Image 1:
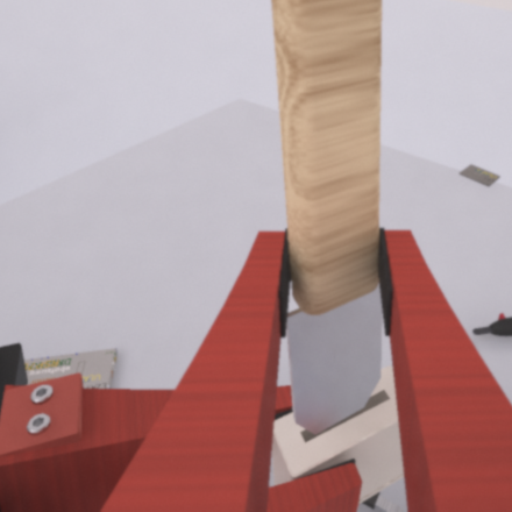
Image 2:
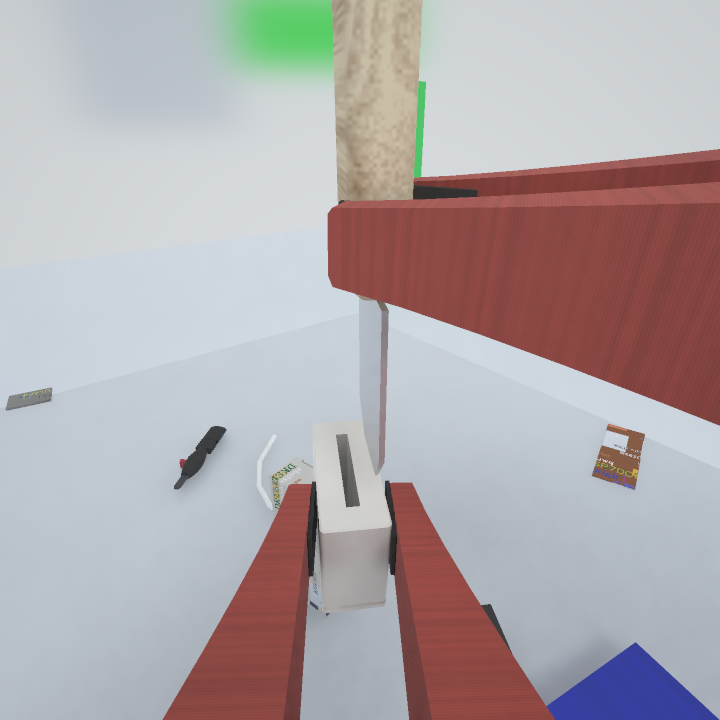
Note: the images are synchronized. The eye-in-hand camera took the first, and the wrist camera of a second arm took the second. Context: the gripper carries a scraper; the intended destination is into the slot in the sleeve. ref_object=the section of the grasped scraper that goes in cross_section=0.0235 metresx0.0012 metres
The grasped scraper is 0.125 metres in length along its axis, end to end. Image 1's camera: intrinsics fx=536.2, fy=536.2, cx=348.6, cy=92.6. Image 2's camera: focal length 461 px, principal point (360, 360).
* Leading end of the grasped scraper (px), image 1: (339, 419)
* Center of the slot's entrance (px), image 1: (346, 414)
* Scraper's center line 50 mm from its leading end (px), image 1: (335, 260)
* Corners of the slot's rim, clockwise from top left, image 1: (300, 432), (384, 389), (390, 398), (305, 443)
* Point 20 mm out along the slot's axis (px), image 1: (347, 362)
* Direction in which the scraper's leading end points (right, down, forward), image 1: [0.01, 0.92, 0.40]
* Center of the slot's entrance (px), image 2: (346, 466)
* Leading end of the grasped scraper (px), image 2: (370, 453)
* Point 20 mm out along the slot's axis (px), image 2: (347, 398)
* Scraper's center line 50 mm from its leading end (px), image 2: (372, 233)
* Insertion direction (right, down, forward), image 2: [-0.02, 0.87, 0.49]
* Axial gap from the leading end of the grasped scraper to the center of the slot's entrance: 7.7 mm
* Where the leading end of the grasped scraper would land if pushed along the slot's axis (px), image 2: (369, 479)
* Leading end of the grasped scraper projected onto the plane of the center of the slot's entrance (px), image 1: (339, 439)
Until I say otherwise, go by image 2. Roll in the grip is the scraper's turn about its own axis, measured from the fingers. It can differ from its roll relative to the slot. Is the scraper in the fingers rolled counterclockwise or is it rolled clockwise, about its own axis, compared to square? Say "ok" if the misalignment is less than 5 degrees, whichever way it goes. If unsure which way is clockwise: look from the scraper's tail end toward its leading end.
Counterclockwise
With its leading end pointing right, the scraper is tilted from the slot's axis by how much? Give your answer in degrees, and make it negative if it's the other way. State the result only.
2
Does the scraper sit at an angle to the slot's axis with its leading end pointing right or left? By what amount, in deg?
Right, 2 degrees
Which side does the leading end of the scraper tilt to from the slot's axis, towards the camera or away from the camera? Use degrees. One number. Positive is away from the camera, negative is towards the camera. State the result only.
1
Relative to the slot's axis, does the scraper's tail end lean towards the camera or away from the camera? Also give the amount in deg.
Towards, 1 degree
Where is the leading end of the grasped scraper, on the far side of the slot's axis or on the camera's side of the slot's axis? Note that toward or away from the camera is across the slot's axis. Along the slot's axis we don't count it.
Camera's side
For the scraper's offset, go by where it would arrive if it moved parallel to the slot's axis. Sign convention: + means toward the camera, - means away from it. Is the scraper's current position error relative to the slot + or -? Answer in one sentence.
The error is +.
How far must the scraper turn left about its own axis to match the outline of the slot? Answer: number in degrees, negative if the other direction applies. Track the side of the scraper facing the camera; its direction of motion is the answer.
1
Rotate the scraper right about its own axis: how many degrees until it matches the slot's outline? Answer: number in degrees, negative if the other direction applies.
-1
